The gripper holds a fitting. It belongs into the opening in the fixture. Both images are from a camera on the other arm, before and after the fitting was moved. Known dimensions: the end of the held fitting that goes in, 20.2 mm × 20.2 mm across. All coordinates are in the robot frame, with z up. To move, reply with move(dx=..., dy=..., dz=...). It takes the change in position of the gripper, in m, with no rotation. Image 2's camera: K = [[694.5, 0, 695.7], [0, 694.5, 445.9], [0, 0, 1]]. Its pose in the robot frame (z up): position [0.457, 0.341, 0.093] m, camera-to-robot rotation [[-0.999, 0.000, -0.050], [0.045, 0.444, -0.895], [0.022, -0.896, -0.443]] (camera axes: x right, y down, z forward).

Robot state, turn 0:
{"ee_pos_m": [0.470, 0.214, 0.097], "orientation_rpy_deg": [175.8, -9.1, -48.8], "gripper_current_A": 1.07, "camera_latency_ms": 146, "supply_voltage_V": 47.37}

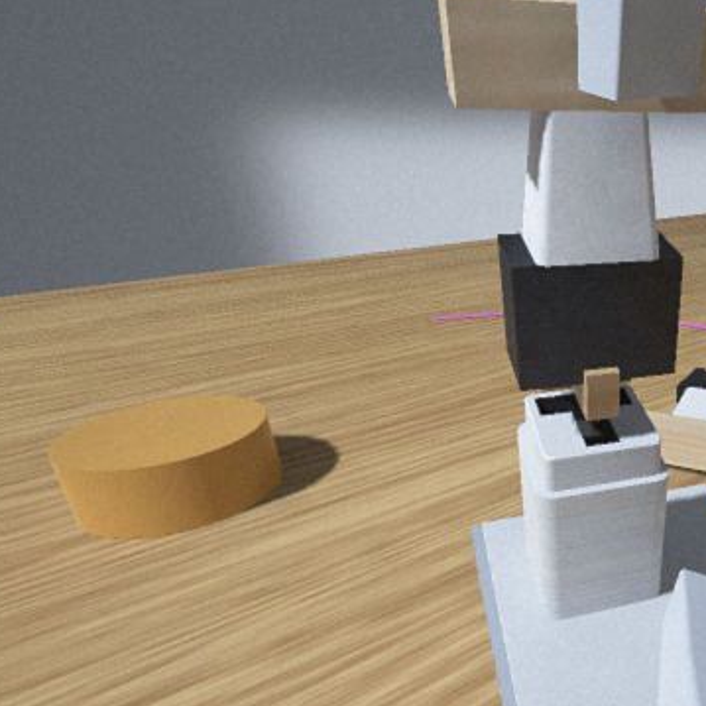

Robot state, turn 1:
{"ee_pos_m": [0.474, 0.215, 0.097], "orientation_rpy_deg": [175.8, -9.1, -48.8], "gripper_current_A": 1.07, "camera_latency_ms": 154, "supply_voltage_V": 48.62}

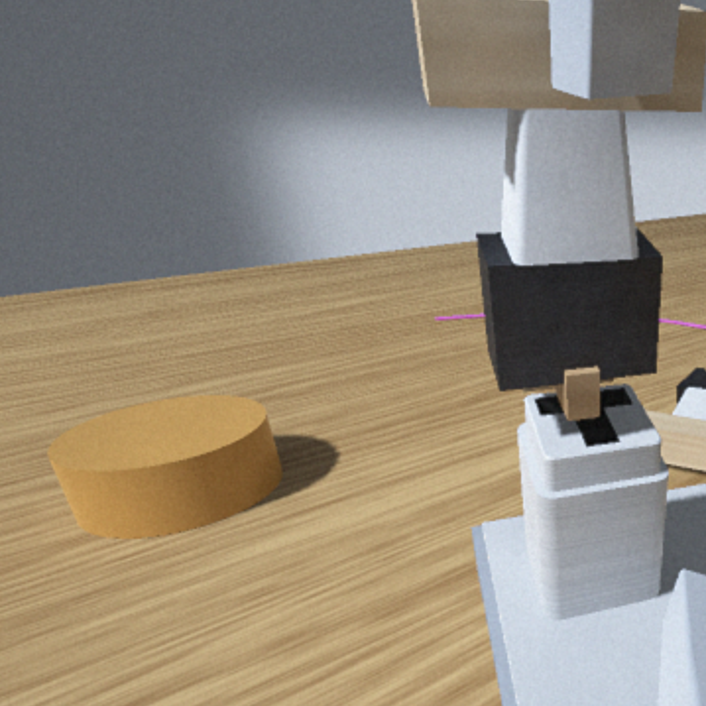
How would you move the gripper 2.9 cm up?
move(dx=0.000, dy=0.000, dz=0.029)
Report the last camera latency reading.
154 ms
